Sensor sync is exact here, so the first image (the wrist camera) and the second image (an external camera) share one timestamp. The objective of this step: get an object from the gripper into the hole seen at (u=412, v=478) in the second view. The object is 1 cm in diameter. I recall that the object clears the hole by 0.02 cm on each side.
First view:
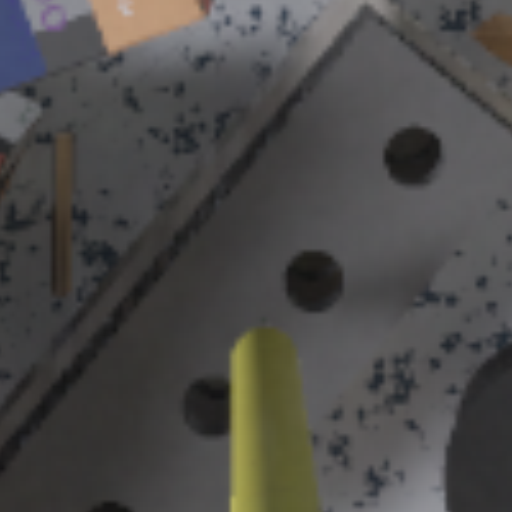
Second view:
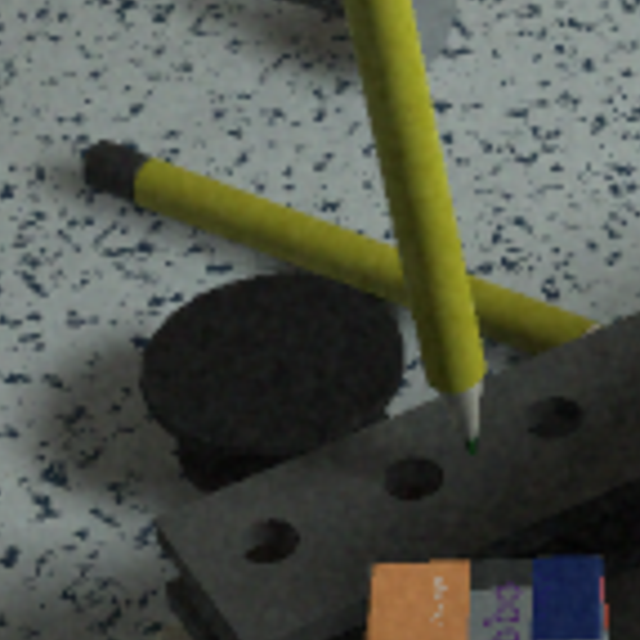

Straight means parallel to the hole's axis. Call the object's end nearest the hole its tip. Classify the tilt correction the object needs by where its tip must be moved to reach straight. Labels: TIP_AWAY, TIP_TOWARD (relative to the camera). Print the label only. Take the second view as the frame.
TIP_TOWARD
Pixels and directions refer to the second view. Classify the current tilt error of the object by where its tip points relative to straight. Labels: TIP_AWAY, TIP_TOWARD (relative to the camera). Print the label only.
TIP_AWAY
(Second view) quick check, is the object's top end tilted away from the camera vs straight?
no
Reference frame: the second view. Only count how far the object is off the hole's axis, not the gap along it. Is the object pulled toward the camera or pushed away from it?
pushed
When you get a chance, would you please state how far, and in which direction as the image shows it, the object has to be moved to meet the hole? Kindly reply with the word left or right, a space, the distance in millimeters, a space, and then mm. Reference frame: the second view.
left 10 mm
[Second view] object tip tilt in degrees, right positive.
4.2
